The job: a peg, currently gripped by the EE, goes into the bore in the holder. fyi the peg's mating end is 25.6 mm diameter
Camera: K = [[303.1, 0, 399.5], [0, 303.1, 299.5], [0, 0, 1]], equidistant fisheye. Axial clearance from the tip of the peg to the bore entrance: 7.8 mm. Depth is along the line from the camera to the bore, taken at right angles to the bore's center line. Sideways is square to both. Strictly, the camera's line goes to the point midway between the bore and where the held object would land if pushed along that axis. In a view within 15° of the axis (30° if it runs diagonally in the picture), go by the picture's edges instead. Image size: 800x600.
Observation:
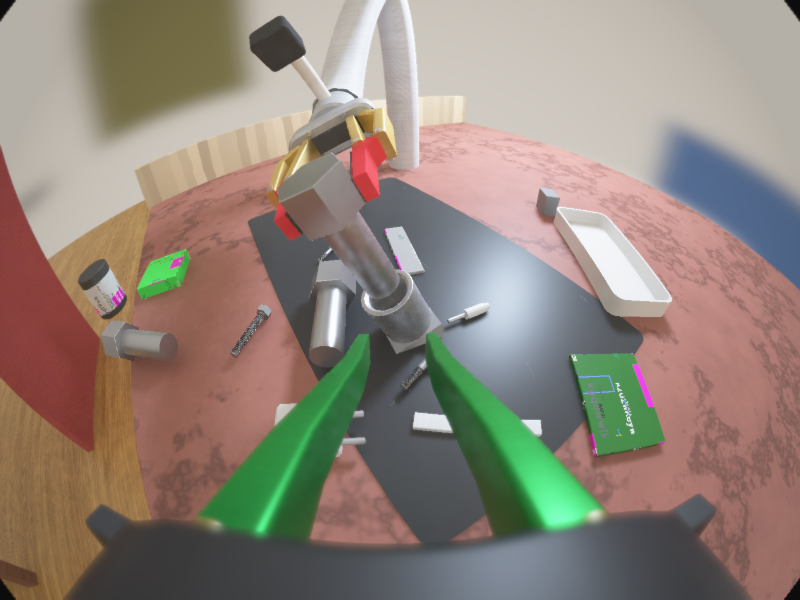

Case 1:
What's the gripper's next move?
It's lined up and straight, so slide it straight in.
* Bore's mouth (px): (386, 291)
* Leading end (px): (382, 284)
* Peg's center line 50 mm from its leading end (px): (347, 233)
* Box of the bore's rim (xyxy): [367, 274, 405, 309]
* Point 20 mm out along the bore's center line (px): (373, 273)
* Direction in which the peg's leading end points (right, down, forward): [0.38, 0.56, 0.73]
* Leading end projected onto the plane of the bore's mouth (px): (387, 290)
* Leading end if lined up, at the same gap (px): (381, 284)
